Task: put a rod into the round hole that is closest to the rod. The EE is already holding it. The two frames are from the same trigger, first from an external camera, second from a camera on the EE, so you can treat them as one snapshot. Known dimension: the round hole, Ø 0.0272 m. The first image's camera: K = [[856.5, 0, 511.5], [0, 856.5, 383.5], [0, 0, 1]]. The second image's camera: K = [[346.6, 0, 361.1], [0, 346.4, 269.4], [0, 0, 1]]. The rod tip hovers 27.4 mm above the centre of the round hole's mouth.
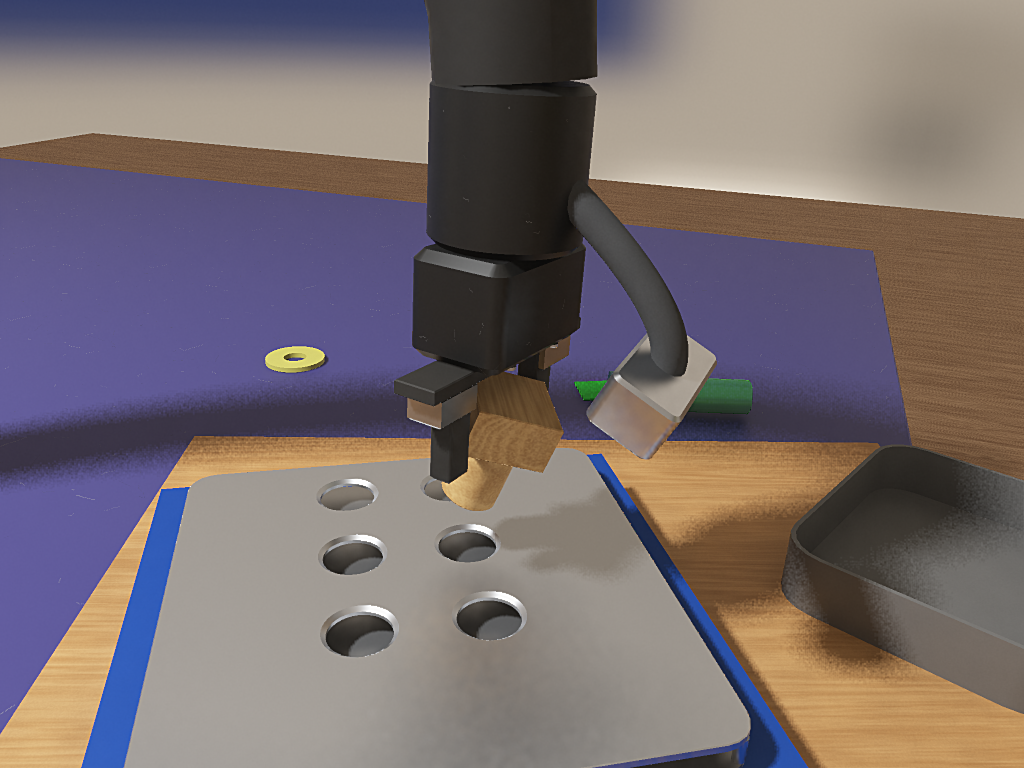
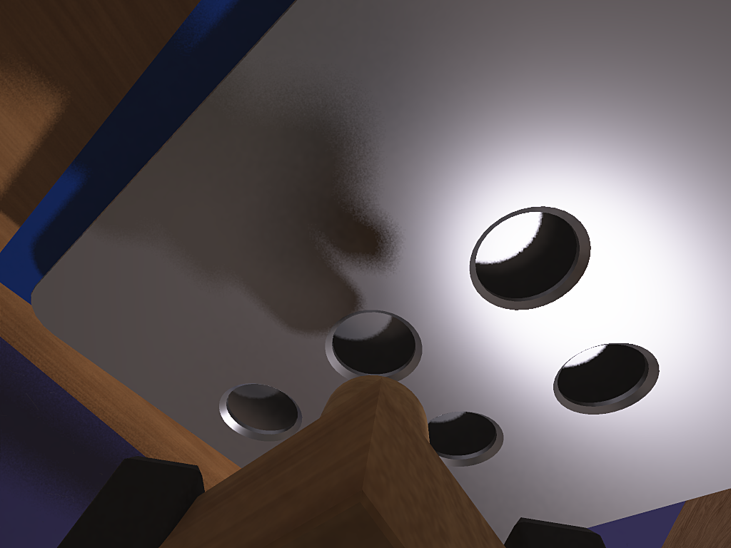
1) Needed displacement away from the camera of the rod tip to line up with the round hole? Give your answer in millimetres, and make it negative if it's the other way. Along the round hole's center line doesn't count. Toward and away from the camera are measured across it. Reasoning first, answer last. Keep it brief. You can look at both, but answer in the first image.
The first image: leading end at (467, 493), round hole at (467, 542)
The second image: leading end at (374, 422), round hole at (373, 350)
Let g be the gap along the axis, d the offset away from the first image's camera, and s the offset to the right in the first image
s ≈ -0.3 mm
In the first image it looks 21.8 mm out along the axis: 0.83 g + 0.56 d = 21.8
In the second image it looks 1.3 mm across the axis (right is positive): -0.87 d - 0.49 s = 1.3
Solving: g = 27.2 mm, d = -1.3 mm
=> 1.3
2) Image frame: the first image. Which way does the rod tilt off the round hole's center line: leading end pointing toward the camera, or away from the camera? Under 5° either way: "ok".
Away
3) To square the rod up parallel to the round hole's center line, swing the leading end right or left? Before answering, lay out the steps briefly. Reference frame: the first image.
Leading end at (467, 493)
50 mm back along its center line: (509, 406)
If it were straight, that would be at (468, 393)
The difference has a component of 40.7 px right
At about 2.34 px/mm, that's 40.7 / 2.34 = 17.4 mm
Its tail end leans asin(17.4 / 50) = 20° that way, so its leading end points left
=> Right
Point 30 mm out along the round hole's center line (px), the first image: (468, 486)
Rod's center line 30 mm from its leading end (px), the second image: (357, 522)
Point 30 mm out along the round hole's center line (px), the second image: (368, 432)
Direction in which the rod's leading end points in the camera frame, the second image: [0.13, -0.12, 0.98]
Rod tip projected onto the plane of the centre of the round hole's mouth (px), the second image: (377, 349)
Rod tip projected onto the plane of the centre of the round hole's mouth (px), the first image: (466, 544)
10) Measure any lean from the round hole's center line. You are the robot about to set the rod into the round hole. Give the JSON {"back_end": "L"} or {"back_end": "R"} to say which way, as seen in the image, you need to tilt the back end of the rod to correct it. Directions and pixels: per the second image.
{"back_end": "R"}
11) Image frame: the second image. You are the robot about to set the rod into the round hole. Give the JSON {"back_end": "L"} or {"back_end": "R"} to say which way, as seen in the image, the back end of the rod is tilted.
{"back_end": "L"}
